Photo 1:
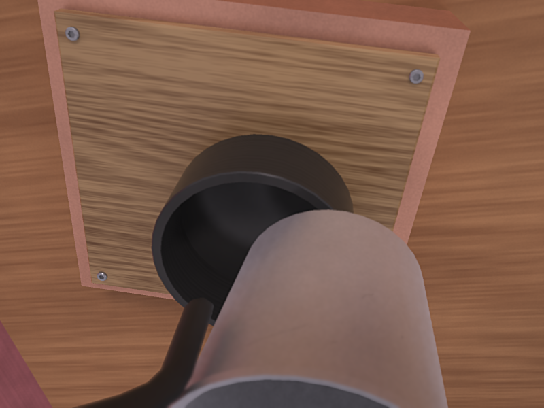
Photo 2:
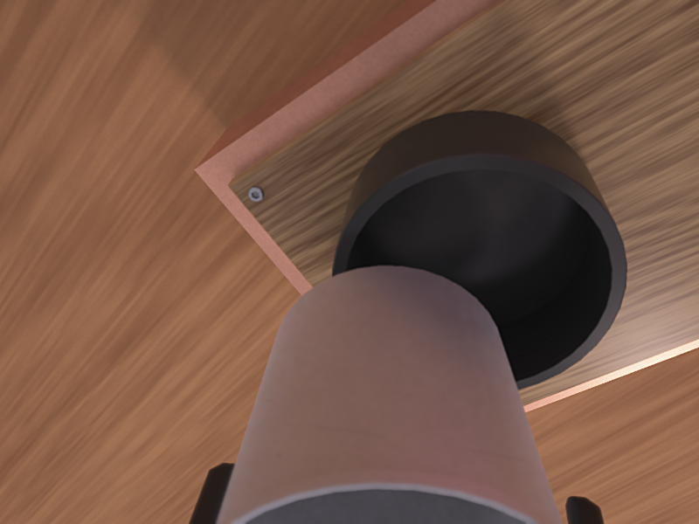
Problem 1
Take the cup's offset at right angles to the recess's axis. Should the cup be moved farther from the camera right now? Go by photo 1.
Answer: Yes
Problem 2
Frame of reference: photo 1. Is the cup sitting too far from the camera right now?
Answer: No
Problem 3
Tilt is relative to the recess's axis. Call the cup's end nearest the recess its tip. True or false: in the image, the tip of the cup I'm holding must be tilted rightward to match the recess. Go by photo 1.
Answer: False
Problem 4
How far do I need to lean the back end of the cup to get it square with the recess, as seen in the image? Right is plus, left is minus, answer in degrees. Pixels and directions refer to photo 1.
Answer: 4°
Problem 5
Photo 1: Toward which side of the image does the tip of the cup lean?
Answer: Right
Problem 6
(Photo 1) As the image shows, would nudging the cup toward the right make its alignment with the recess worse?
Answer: Yes
